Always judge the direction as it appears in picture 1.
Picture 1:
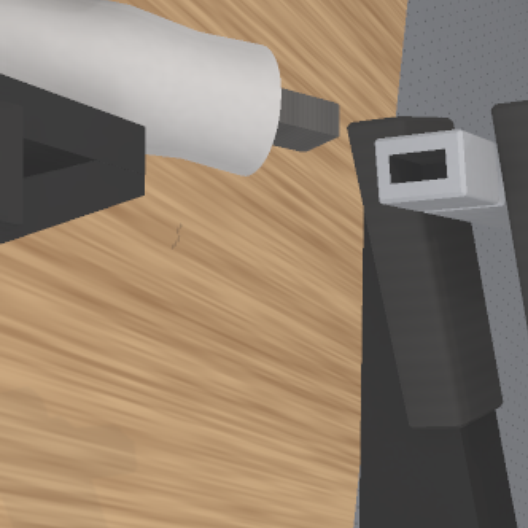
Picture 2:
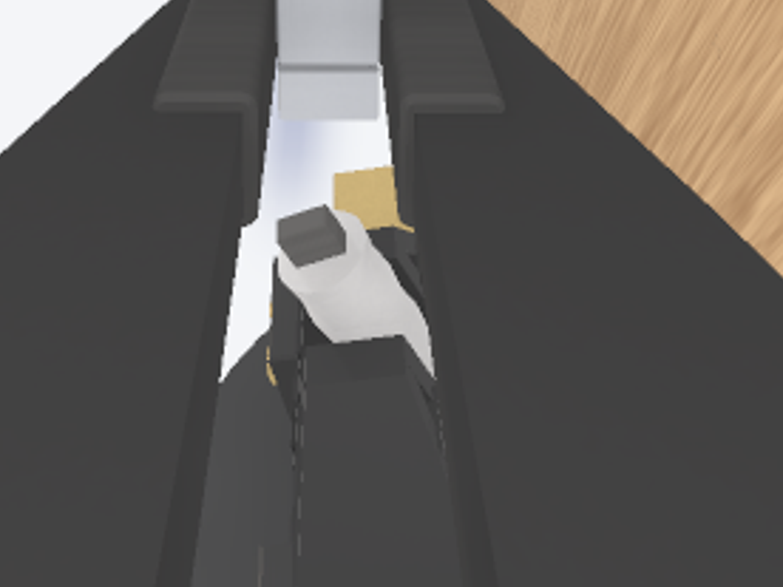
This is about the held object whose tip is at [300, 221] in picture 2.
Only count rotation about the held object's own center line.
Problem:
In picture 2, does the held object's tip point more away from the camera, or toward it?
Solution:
toward
